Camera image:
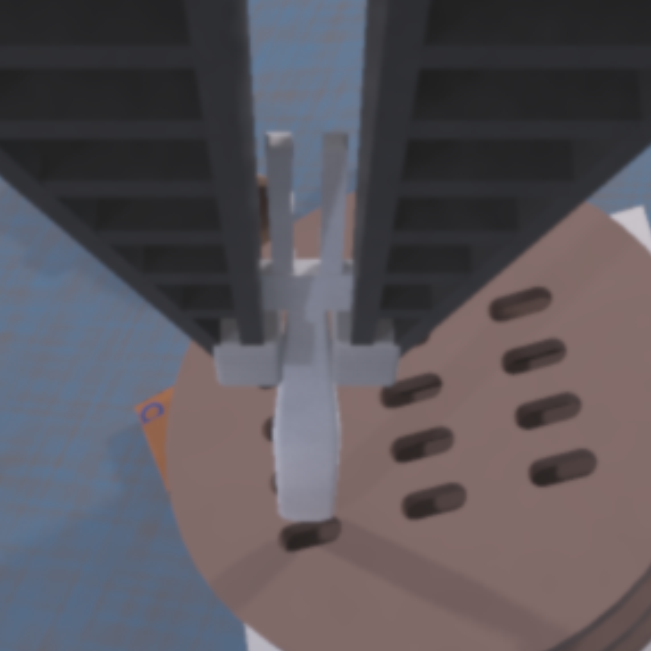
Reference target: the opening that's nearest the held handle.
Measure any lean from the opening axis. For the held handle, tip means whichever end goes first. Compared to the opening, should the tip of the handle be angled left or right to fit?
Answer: Right.

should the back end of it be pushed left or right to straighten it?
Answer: left

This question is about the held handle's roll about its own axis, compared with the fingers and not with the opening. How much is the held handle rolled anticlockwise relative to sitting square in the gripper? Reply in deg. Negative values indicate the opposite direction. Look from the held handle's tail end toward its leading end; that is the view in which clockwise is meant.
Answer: 0.0

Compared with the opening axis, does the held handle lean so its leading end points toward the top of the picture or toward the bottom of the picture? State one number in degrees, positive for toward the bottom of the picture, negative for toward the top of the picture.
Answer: -4.7

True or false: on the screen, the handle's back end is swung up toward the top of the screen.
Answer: False

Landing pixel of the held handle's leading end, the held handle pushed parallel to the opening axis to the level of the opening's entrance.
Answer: (312, 521)

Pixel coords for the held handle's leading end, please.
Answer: (307, 516)

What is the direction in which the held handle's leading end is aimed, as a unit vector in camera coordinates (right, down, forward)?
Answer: [0.00, 0.35, 0.94]

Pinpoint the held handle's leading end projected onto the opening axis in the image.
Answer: (304, 527)

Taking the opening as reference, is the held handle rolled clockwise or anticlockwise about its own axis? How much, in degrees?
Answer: Clockwise, 9.7°

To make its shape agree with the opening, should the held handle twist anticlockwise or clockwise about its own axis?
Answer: Anticlockwise

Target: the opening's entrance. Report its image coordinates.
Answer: (309, 533)

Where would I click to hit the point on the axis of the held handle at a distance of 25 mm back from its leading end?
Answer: (307, 478)

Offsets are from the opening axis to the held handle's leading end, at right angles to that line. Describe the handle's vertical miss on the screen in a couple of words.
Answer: Too far up

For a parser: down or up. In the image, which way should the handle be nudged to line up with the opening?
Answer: down
